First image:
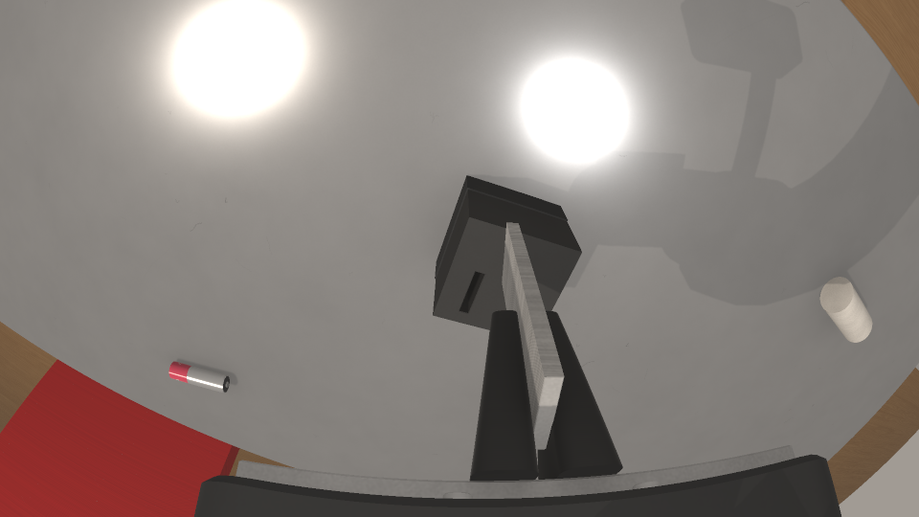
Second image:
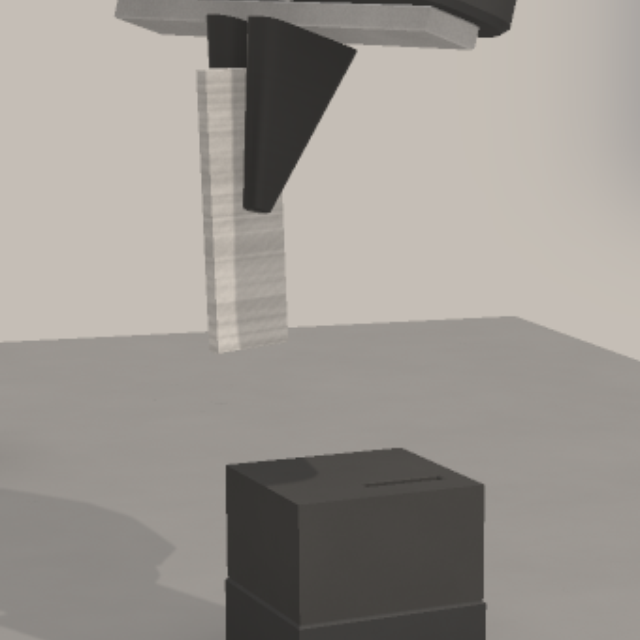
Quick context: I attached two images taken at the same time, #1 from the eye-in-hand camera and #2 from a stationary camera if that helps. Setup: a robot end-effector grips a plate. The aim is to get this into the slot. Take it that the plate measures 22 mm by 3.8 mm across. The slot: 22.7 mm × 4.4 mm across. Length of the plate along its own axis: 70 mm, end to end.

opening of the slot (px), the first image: (471, 293)
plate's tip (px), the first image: (509, 253)
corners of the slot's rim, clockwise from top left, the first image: (475, 271), (484, 274), (468, 313), (459, 311)
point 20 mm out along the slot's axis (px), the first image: (472, 320)
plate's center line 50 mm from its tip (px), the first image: (532, 353)
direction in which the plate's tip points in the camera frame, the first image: [-0.01, -0.47, 0.88]
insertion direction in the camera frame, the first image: [0.00, -0.50, 0.87]
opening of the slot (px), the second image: (403, 481)
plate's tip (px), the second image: (249, 347)
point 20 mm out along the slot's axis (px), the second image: (403, 407)
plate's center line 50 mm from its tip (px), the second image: (240, 148)
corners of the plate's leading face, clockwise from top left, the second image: (209, 352), (278, 340), (288, 342), (218, 354)
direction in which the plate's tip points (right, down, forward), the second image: [0.01, 0.98, 0.21]
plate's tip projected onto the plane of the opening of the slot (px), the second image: (251, 500)
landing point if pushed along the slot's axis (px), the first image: (500, 205)
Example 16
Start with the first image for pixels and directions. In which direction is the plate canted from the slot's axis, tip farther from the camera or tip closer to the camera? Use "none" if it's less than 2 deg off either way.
none
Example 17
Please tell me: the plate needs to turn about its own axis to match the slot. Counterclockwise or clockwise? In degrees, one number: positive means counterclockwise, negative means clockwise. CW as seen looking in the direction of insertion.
-16.8
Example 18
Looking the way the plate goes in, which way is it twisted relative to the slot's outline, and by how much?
Counterclockwise, 16.8°
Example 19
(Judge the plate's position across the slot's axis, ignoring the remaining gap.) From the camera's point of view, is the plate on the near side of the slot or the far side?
The near side.
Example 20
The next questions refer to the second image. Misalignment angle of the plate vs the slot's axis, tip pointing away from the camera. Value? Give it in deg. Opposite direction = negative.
0.6
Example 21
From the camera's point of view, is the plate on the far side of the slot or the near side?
The near side
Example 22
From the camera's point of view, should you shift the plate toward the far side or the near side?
The far side
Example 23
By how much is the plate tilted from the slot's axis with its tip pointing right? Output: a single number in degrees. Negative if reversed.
1.5
